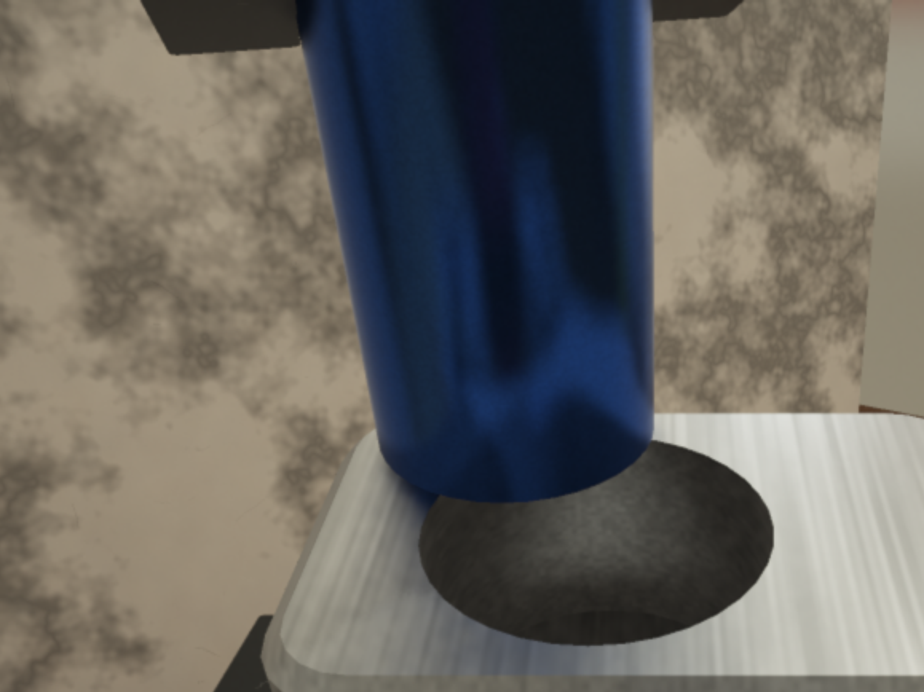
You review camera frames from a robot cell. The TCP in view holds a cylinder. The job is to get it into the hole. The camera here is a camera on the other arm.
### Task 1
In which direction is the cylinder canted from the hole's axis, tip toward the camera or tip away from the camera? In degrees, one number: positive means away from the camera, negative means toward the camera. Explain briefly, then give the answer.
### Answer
If it were straight, the cylinder would be seen about 60° from end-on
It's seen about 60° from end-on
Its rear end leans 60 - 60 = 0°
So: 0
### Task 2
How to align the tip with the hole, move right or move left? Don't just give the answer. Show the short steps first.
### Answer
Tip at [518, 425], hole at [597, 527]
Gap along the axis ≈ 0.2 mm
Pushed straight in, it lands at [518, 427]
Its miss has a component of 71.6 px left
Scale that way ≈ 12.0 px/mm
Offset = 71.6 / 12.0 = 6.0 mm
So: Right
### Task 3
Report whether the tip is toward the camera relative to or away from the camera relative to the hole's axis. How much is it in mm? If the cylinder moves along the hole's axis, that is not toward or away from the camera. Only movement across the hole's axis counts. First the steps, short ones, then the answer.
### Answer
Tip at [518, 425], hole at [597, 527]
Gap along the axis ≈ 0.2 mm
Pushed straight in, it lands at [518, 427]
Its miss has a component of 104.6 px away from the camera
Scale that way ≈ 6.5 px/mm
Offset = 104.6 / 6.5 = 16.1 mm
So: Away, 16.1 mm
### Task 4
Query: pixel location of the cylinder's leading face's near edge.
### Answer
[519, 502]
